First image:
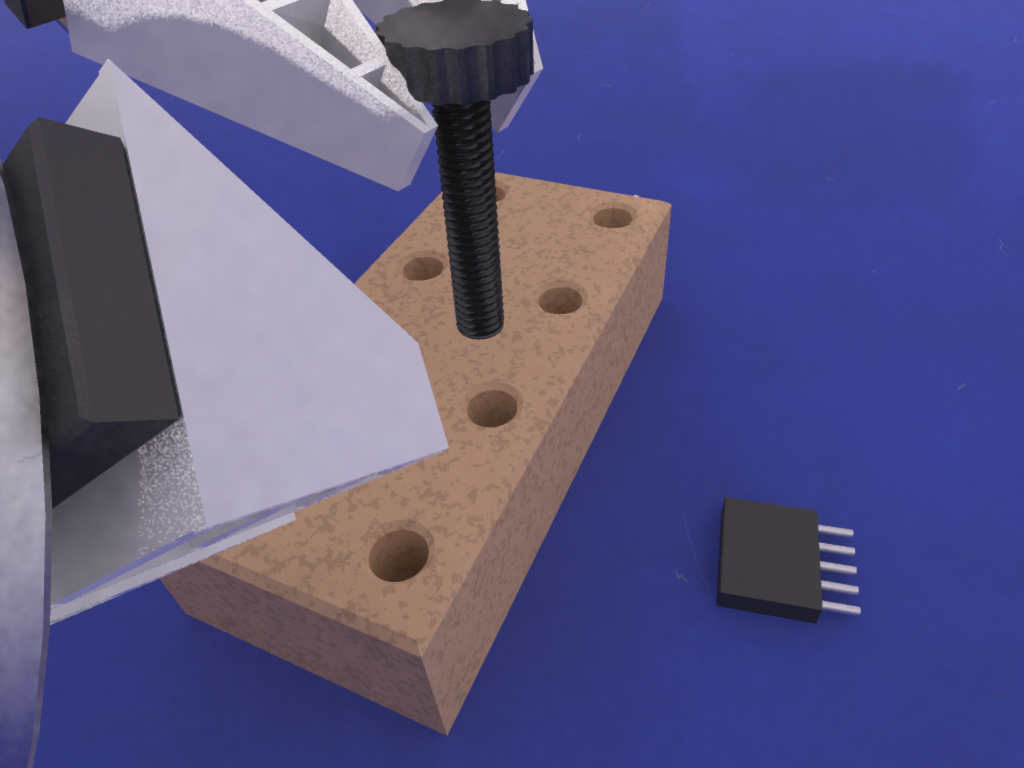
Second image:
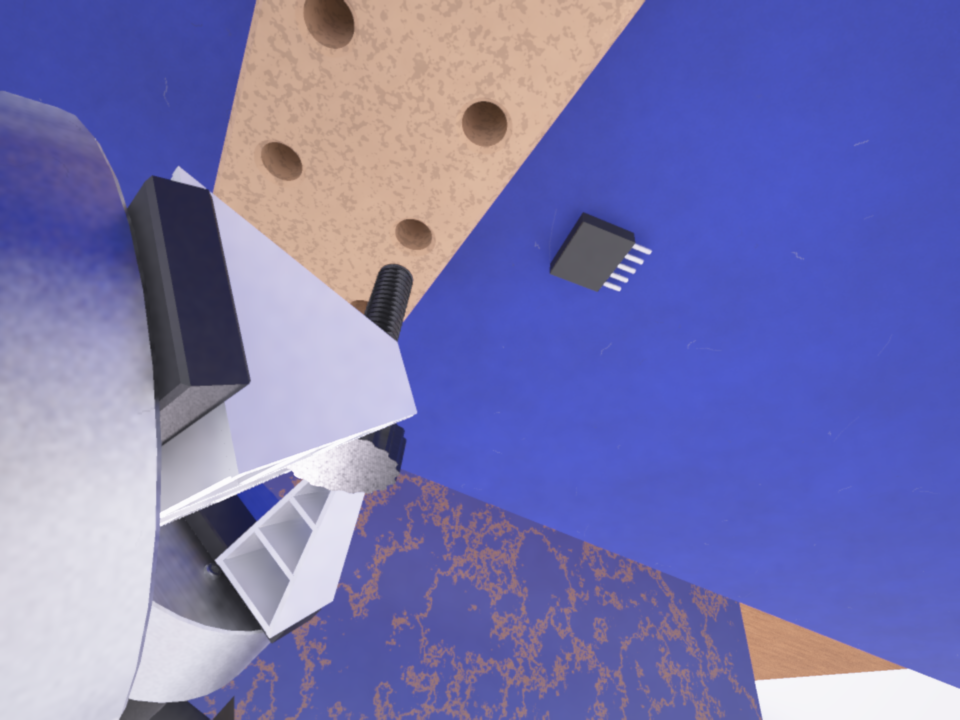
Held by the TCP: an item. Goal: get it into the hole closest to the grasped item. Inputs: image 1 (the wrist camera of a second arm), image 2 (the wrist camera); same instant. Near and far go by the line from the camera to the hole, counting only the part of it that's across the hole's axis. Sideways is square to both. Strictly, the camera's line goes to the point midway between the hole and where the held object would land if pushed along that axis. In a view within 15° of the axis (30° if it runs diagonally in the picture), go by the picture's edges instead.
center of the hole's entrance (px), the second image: x=412, y=237

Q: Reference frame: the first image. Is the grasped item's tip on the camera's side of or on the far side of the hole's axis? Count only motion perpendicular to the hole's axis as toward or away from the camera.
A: far side

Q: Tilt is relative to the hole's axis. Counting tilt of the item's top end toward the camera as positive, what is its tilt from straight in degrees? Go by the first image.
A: -2°

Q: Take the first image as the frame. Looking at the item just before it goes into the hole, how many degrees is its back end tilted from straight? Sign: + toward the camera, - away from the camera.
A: -2°
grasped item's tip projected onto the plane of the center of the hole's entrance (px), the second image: x=411, y=231

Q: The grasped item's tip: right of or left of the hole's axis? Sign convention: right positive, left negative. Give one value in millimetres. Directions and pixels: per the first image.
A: 0
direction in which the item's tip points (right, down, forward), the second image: [0.08, -0.74, 0.67]
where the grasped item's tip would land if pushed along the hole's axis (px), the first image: x=489, y=396
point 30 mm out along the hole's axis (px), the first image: x=478, y=297
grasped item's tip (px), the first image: x=480, y=325
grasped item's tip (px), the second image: x=396, y=277
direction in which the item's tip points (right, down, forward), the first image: [0.04, 0.73, 0.68]
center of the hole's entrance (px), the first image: x=491, y=404
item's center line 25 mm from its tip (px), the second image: x=376, y=342
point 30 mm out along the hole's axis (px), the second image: x=390, y=306
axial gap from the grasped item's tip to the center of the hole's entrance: 21 mm

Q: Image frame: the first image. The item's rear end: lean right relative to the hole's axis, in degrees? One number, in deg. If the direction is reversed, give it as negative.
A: 2

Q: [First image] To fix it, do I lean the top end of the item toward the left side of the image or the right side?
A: Left side
